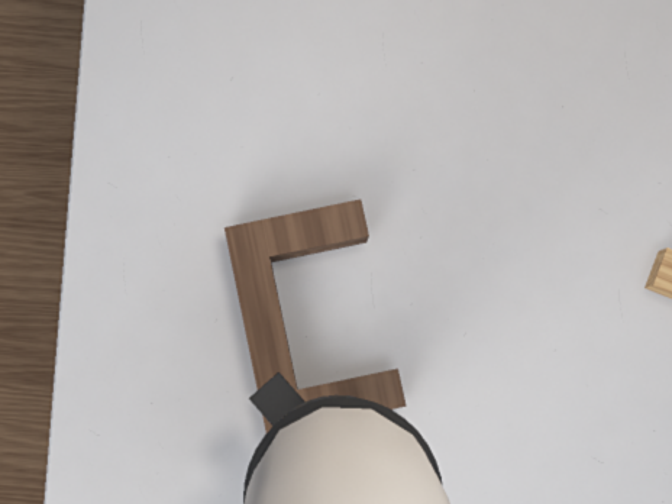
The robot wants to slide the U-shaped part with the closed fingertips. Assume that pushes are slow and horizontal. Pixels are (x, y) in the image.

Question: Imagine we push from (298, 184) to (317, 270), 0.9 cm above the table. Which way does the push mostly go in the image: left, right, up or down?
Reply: down

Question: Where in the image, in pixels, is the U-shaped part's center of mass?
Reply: (298, 321)

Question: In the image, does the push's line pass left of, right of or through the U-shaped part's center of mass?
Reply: Right of it

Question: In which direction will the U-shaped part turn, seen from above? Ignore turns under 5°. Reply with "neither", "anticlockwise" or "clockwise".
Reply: clockwise
